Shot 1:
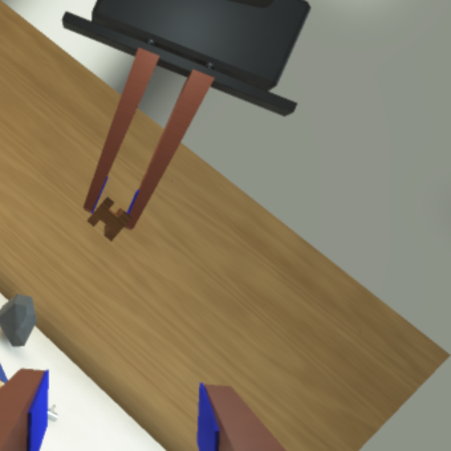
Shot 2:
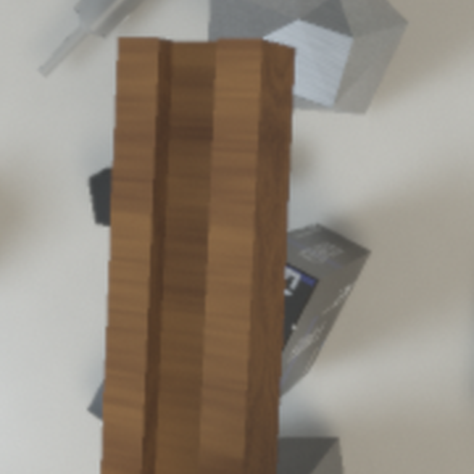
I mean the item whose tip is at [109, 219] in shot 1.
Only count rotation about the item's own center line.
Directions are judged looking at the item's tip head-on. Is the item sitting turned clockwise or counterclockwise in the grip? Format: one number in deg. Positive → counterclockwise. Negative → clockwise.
-17

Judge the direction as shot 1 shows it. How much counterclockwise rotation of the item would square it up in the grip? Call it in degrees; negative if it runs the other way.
17

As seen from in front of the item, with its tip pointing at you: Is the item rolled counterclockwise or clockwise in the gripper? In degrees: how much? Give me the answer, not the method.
Clockwise, 17°

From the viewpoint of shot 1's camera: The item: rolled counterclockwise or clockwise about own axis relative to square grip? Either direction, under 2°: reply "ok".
Clockwise
